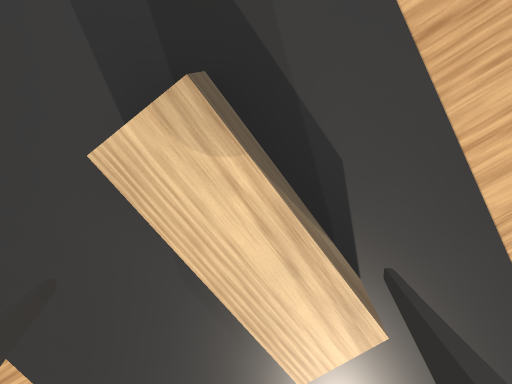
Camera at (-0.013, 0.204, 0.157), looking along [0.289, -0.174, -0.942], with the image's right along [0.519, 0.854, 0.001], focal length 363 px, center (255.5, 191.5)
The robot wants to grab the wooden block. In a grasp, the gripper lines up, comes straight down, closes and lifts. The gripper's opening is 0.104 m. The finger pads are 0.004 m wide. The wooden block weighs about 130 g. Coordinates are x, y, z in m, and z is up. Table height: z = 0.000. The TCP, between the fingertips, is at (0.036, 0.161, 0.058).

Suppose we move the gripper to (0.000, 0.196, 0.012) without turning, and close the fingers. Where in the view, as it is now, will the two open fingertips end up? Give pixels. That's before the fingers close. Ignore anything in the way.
(123, 110) and (388, 100)

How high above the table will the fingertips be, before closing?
0.012 m

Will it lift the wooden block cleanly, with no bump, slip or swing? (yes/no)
no

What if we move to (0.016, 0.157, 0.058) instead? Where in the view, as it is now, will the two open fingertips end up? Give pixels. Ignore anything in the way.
(1, 241) and (343, 229)

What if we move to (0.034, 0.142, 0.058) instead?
(8, 307) and (327, 297)

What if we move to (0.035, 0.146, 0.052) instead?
(30, 291) and (335, 282)

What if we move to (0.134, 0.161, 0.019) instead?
(230, 381) and (439, 375)
